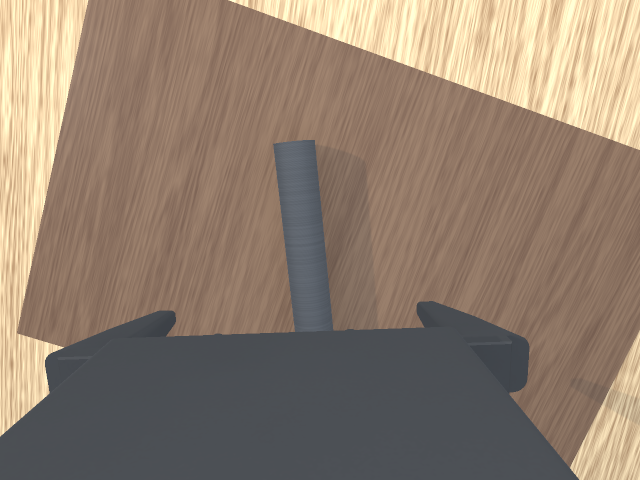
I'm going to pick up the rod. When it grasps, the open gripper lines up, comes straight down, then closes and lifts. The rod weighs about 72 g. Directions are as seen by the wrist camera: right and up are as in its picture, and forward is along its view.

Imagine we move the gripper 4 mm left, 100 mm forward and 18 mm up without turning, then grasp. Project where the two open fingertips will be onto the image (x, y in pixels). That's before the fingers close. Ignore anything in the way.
(224, 258) and (372, 252)

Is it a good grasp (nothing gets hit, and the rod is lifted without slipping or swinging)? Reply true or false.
false
